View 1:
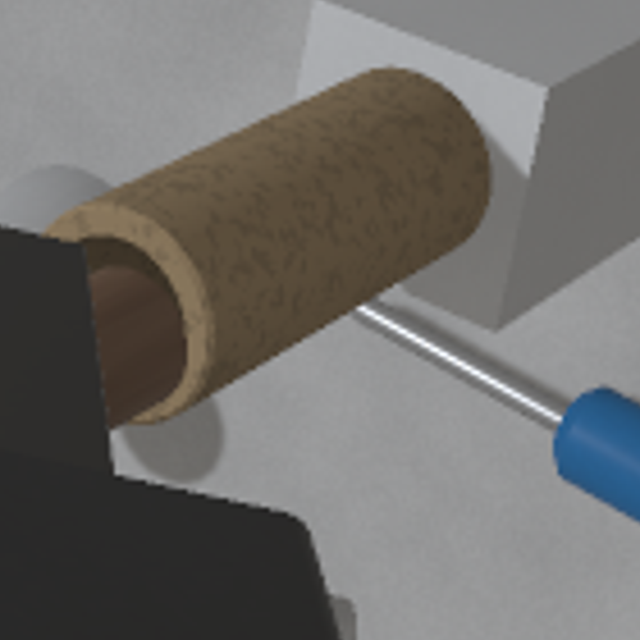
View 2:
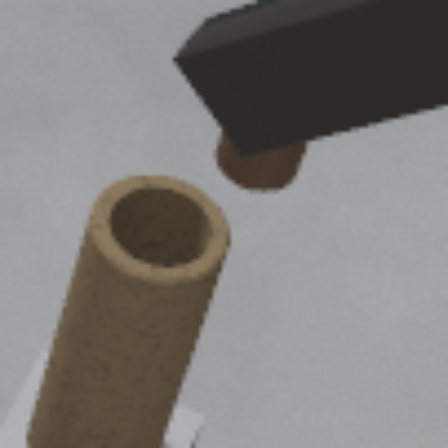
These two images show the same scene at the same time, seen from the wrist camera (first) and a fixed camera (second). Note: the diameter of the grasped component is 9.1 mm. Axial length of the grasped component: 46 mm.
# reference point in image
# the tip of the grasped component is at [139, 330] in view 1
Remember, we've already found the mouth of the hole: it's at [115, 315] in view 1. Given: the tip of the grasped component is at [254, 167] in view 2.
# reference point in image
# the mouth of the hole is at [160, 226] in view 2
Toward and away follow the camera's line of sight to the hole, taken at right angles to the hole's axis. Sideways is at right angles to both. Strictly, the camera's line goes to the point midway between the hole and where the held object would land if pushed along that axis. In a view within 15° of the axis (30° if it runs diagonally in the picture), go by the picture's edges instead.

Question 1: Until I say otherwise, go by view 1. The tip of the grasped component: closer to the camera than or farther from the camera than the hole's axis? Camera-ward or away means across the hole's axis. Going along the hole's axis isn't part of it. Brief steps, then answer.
View 1: tip at [139, 330], hole at [115, 315]
View 2: tip at [254, 167], hole at [160, 226]
Let g be the gap along the axis, d the offset away from view 1's camera, and s the offset downward in view 1
s ≈ 1.6 mm
In view 1 it looks -1.0 mm out along the axis: 0.63 g + 0.77 d = -1.0
In view 2 it looks 9.0 mm out along the axis: 0.65 g - 0.47 d - 0.59 s = 9.0
Solving: g = 9.0 mm, d = -8.7 mm
Final answer: Closer
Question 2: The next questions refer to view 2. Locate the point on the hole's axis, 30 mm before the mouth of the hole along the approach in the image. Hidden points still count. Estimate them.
[217, 45]
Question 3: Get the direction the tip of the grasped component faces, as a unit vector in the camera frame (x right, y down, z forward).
[-0.09, 0.58, 0.81]
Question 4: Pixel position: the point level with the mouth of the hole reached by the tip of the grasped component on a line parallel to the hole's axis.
[236, 219]
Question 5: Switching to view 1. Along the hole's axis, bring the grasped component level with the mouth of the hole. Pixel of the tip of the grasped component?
[213, 289]
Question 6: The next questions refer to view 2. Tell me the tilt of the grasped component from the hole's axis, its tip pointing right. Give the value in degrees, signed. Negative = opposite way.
0
